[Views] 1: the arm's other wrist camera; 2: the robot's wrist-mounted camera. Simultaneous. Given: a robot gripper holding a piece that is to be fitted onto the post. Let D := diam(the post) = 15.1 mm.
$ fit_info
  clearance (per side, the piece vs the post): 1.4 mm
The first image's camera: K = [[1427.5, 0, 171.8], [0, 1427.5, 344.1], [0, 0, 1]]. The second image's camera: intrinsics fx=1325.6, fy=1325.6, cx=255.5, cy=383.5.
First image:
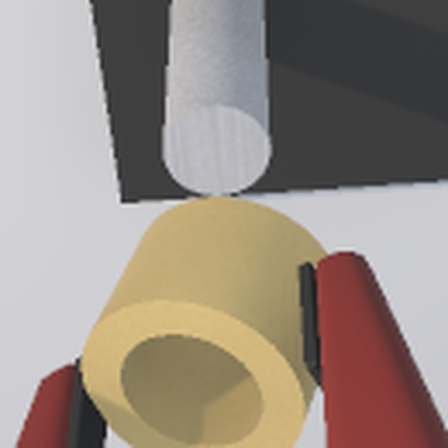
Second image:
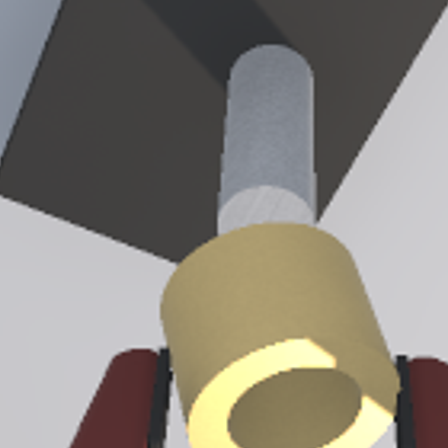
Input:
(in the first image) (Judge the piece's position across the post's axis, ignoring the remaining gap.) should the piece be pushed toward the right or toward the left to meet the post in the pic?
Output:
toward the left

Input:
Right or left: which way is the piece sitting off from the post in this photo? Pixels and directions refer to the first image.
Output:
right

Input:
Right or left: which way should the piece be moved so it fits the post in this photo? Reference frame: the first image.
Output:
left

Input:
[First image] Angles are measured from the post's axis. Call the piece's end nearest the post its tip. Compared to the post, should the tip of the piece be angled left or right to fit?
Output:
Left.

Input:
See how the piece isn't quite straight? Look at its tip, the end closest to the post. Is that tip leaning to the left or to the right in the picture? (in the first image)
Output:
Right

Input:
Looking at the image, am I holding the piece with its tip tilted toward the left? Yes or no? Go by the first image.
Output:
No

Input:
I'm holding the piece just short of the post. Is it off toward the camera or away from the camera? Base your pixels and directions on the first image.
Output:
It's off away from the camera.

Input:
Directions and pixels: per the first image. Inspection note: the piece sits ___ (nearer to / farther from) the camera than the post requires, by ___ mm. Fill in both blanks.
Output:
Farther from, 4 mm
